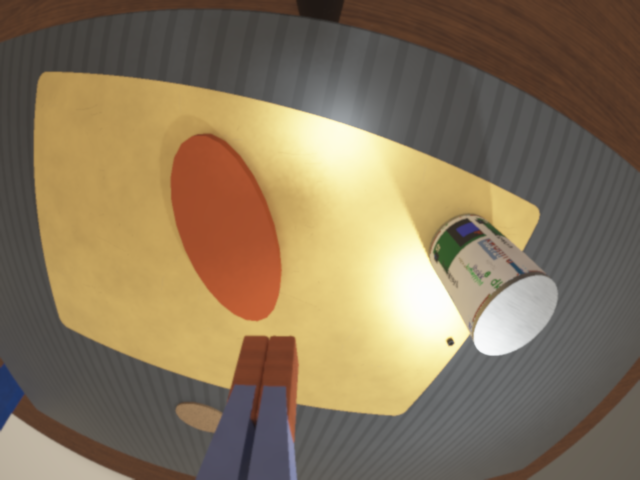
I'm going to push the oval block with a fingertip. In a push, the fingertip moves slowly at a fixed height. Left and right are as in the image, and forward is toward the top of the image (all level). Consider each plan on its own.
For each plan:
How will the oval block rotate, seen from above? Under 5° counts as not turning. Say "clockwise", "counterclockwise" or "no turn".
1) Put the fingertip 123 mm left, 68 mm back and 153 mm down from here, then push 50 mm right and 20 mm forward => counterclockwise
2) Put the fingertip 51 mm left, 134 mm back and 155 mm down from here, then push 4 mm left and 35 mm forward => no turn
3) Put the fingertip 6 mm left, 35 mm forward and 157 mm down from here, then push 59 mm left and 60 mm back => no turn
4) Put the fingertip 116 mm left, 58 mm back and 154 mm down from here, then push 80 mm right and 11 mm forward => counterclockwise
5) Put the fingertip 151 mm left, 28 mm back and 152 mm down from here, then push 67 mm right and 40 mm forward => clockwise
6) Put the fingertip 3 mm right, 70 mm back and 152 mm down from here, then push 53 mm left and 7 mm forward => clockwise
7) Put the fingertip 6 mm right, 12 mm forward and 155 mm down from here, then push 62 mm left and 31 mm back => no turn
